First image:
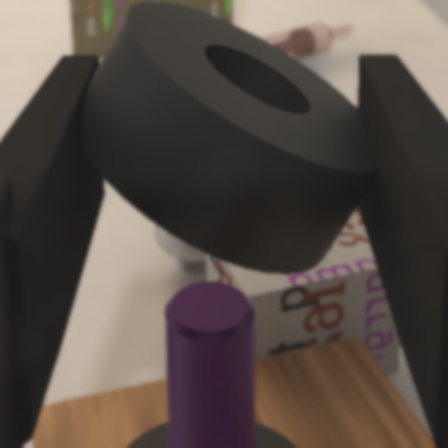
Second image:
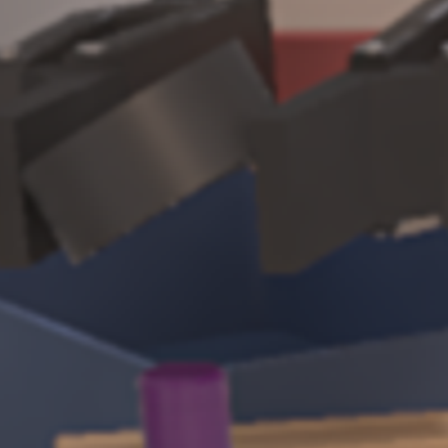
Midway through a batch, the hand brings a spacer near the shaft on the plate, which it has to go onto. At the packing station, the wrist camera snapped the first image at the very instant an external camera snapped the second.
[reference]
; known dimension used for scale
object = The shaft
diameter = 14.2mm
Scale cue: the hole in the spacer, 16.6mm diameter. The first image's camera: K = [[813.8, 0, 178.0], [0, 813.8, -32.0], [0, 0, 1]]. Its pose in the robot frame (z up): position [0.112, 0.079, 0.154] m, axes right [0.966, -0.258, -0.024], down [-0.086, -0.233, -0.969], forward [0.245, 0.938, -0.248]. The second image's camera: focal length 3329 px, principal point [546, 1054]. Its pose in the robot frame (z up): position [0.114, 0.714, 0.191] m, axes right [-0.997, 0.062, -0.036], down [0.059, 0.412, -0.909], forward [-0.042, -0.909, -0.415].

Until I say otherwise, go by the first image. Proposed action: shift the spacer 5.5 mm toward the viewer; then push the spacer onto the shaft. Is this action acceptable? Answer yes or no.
No. That move goes the wrong way. Tilt the spacer's tail end 29° to the left, pivoting on its bottom. Move the spacer 5.5 mm away from the viewer. Then slide it straight on.
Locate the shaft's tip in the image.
[209, 305]
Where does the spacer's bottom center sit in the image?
[202, 172]
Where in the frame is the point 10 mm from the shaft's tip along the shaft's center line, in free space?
[208, 248]
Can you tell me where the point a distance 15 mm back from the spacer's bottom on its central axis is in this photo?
[253, 84]
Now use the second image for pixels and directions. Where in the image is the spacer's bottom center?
[183, 198]
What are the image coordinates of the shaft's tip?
[181, 370]
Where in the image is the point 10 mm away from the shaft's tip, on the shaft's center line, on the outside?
[176, 307]
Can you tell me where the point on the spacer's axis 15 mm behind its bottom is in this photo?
[131, 113]
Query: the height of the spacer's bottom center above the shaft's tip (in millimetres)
25.9 mm
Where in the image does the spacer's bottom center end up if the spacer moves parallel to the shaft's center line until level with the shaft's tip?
[196, 362]
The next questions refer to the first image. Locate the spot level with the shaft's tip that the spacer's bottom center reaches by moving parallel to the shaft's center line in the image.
[205, 328]
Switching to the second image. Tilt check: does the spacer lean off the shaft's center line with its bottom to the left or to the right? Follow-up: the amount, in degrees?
right, 27°
